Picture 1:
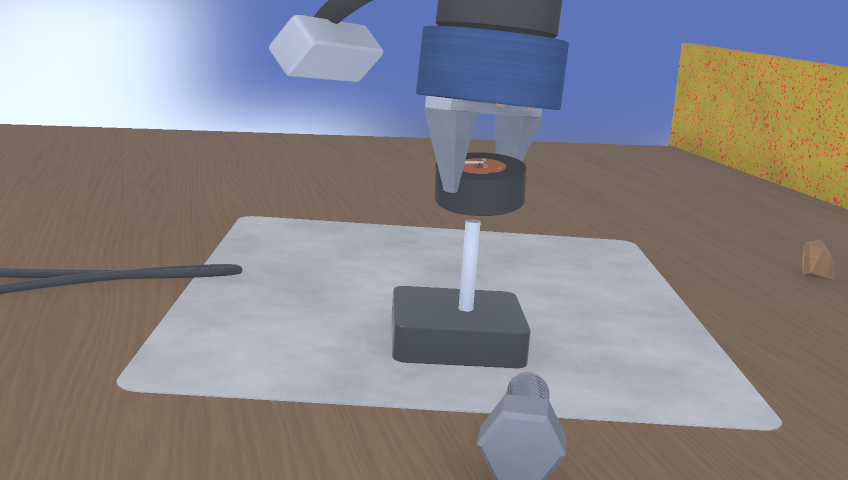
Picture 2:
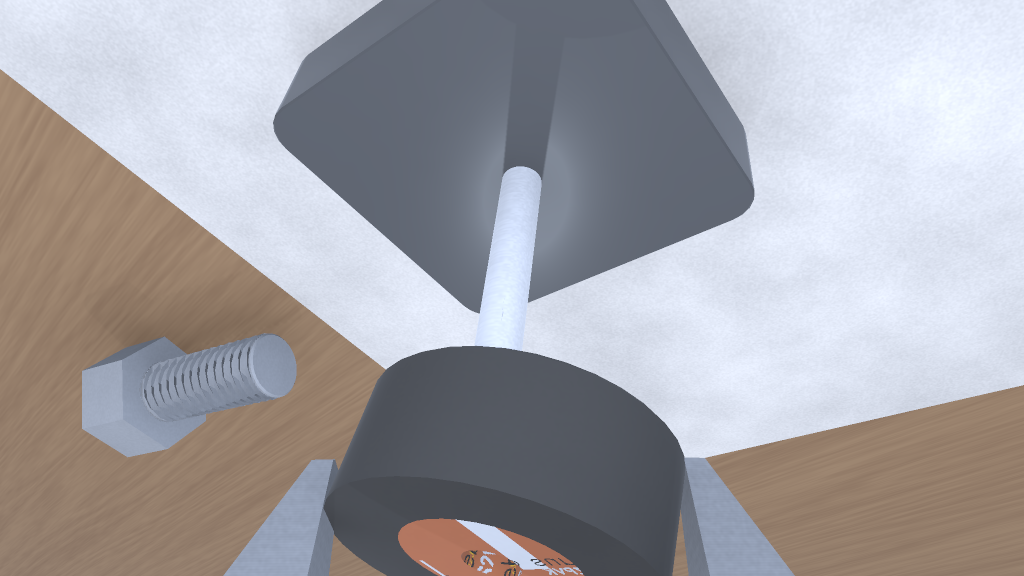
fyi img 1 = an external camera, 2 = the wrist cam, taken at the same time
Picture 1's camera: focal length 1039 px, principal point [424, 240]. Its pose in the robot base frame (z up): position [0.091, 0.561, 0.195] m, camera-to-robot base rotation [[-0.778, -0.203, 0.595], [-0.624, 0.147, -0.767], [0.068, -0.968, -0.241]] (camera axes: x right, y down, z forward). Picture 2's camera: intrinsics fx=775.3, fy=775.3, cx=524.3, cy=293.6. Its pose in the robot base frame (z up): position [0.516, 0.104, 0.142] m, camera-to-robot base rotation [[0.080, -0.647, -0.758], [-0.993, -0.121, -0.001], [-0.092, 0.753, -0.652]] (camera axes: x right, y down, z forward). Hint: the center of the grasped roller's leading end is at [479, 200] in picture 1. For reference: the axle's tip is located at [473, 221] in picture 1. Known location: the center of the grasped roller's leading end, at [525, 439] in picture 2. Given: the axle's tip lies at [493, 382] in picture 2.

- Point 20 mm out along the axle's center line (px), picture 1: [475, 185]
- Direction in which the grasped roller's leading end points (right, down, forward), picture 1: [-0.01, 0.93, 0.37]
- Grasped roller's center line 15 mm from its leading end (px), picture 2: [500, 529]
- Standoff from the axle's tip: 10 mm
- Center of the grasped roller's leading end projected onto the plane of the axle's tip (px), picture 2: [531, 384]
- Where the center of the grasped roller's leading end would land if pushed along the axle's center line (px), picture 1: [478, 219]
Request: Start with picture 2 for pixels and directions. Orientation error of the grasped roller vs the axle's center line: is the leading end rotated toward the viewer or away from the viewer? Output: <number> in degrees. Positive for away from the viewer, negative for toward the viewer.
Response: -2
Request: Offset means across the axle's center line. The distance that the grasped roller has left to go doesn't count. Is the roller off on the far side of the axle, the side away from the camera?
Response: No
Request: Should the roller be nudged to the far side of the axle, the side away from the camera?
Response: Yes
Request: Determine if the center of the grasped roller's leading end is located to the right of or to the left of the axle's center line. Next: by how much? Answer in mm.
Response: 6 mm right
